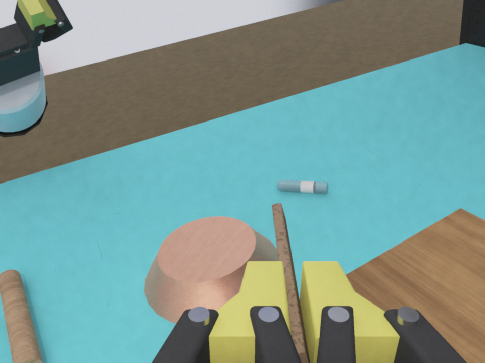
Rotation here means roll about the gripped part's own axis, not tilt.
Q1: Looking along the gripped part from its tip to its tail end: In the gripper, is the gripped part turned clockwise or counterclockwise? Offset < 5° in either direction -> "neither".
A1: Clockwise
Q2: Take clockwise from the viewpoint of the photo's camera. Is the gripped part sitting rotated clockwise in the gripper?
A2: No
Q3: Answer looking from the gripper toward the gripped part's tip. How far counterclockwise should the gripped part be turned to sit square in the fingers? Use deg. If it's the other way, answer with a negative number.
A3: -15
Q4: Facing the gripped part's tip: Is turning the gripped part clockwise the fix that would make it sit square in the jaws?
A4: No
